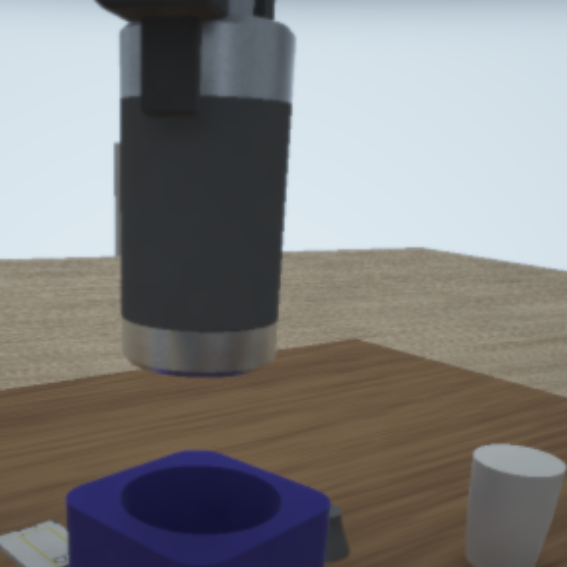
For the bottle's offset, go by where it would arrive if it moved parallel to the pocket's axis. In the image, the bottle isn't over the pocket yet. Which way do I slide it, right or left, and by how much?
Right, 1.9 mm
